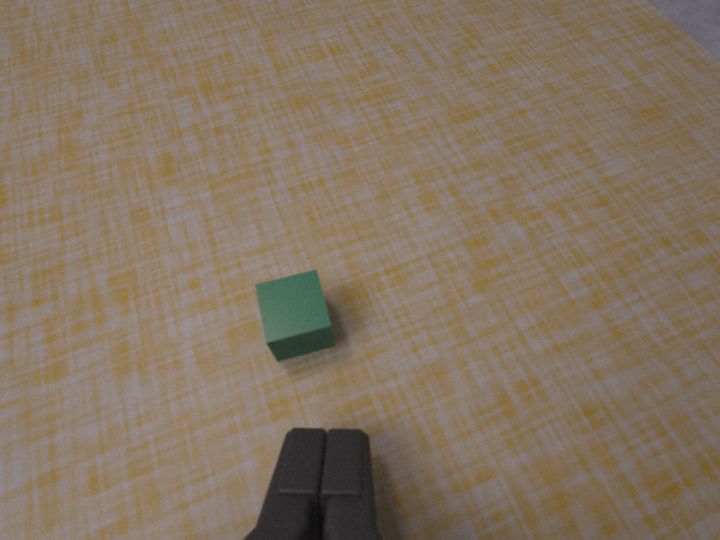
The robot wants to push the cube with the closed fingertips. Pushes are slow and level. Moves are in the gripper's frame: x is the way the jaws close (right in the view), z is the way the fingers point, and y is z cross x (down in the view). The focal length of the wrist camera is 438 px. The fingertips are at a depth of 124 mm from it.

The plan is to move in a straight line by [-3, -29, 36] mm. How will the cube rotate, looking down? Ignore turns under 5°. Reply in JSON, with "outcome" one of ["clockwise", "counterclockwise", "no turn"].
{"outcome": "counterclockwise"}

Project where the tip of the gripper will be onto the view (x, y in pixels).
[325, 306]

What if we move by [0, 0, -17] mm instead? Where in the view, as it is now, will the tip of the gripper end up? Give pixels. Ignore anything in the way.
[322, 510]
